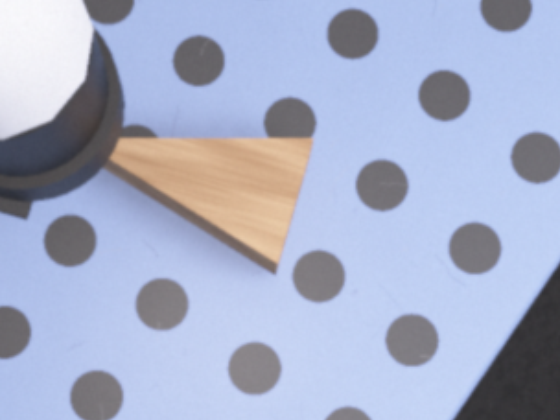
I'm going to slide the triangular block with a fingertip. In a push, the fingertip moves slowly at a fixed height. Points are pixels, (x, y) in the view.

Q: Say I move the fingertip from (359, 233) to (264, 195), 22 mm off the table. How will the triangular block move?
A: It slides along with almost no turn.
